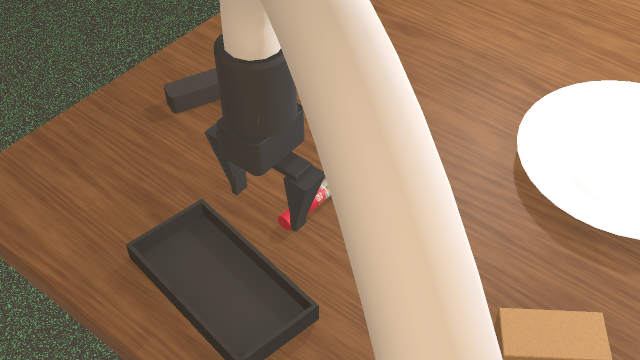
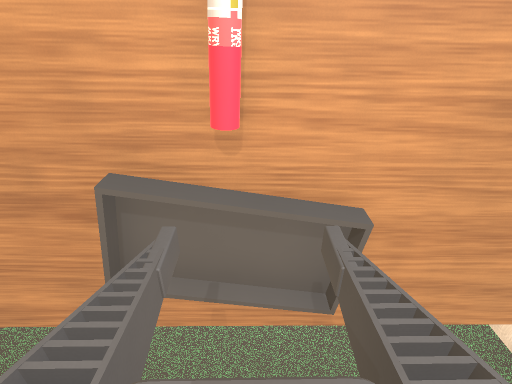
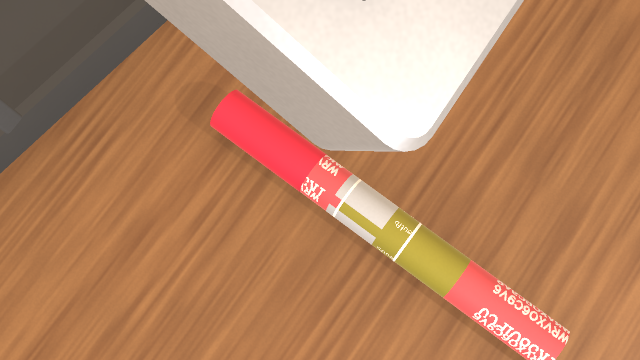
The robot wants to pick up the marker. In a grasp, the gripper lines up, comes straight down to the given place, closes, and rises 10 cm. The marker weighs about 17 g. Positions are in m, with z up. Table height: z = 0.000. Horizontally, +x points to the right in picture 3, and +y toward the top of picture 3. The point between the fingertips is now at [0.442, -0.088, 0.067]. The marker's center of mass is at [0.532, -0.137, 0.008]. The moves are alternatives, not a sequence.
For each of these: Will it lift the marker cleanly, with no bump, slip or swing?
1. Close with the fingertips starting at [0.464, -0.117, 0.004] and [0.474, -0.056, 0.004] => No
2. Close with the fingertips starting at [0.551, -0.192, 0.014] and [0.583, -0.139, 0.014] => No
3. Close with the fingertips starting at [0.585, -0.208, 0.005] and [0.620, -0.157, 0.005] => No
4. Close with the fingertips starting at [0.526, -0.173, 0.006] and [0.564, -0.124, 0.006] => Yes
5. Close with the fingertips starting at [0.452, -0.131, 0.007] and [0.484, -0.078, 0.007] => Yes
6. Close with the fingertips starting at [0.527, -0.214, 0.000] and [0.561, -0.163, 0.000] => No
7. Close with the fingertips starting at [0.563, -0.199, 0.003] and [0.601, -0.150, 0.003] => Yes
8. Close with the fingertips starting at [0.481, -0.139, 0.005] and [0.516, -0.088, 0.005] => Yes
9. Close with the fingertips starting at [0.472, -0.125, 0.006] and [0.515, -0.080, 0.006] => Yes
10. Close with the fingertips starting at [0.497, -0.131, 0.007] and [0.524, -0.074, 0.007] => Yes
